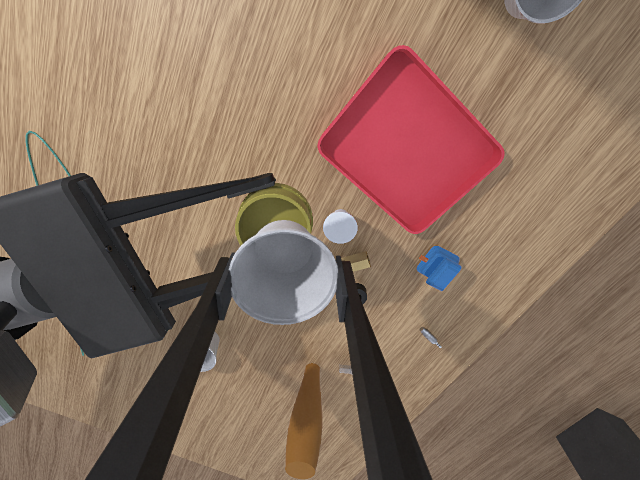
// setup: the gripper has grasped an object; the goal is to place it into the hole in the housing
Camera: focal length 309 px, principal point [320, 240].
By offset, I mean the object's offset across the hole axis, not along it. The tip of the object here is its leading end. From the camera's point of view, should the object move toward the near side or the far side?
Toward the far side.

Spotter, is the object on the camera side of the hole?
Yes

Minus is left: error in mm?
9 mm

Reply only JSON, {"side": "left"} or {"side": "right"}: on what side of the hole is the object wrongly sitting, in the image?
{"side": "right"}
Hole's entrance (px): [273, 230]
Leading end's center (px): [283, 248]
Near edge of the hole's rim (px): [279, 198]
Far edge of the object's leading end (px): [278, 273]
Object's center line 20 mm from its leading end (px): [284, 264]
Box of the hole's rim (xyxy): [238, 197, 307, 261]
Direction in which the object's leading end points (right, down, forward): [-0.11, -0.41, 0.91]
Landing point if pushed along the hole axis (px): [286, 229]
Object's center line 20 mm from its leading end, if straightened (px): [281, 264]
